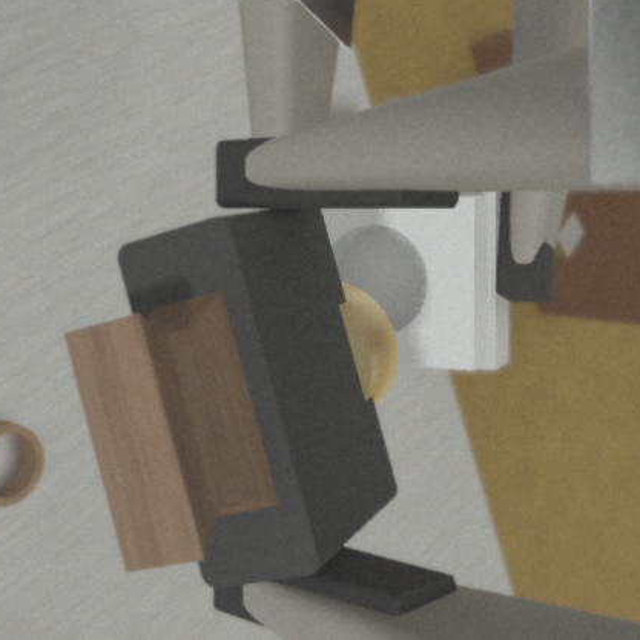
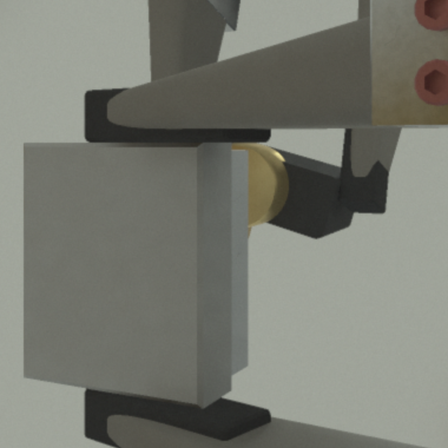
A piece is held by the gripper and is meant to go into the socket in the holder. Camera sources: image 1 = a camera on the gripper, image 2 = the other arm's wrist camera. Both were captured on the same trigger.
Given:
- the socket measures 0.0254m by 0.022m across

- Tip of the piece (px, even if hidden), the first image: (333, 349)
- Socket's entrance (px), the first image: (373, 280)
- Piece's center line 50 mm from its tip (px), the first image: (171, 425)
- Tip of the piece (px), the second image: (235, 186)
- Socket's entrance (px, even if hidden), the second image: (169, 252)
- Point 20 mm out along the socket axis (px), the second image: (212, 241)
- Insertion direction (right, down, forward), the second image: [-0.50, 0.00, -0.87]
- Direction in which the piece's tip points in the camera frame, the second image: [-0.46, 0.00, -0.89]
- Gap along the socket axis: 48 mm
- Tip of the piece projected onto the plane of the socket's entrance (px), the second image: (140, 197)
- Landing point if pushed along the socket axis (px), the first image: (425, 316)
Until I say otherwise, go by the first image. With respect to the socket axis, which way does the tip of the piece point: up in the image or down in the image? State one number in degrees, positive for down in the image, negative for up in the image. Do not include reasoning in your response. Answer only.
-2
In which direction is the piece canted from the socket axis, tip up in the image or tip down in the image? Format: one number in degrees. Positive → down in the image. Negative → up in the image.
-2
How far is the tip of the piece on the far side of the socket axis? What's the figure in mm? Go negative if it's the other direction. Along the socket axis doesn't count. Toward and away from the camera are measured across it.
-8
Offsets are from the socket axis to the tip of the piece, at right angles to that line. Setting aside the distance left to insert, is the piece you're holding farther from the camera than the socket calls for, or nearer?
Nearer
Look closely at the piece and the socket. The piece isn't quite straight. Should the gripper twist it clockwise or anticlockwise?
clockwise
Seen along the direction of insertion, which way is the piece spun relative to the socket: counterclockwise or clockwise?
It's spun counterclockwise.
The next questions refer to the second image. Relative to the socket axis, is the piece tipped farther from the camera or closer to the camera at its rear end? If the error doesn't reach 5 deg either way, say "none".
none
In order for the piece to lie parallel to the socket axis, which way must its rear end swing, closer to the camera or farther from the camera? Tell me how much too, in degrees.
Closer, 2 deg
